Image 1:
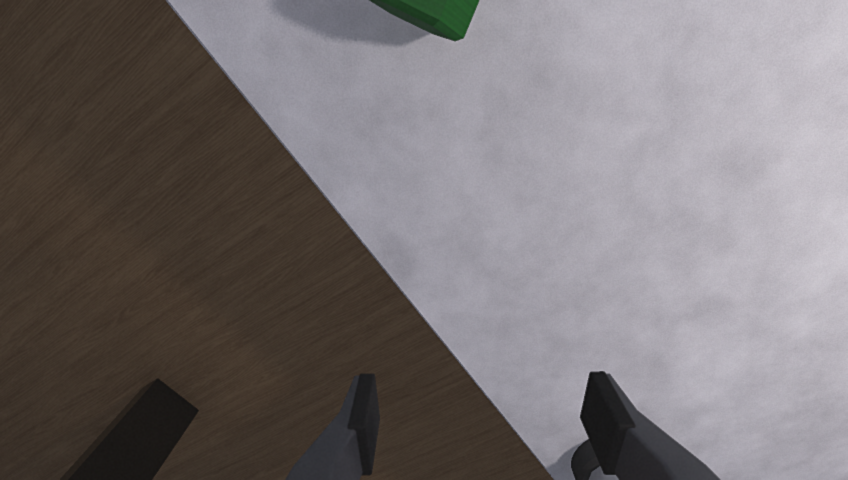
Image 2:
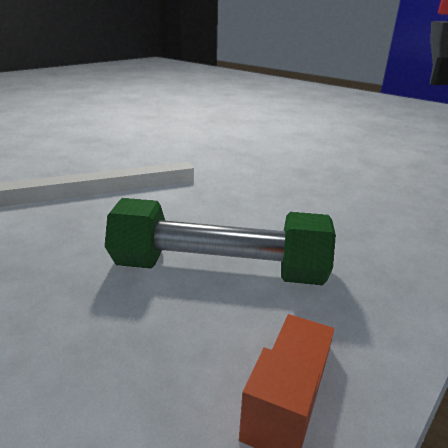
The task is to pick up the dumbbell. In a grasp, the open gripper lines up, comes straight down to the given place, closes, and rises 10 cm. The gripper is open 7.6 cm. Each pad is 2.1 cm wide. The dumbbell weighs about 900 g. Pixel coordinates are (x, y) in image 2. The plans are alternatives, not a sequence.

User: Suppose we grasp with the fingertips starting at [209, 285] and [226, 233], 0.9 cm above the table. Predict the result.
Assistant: It's held firmly, and lifts cleanly.

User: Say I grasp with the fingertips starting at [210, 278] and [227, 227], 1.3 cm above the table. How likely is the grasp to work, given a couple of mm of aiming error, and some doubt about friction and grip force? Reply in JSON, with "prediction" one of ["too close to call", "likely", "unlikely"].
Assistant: {"prediction": "likely"}
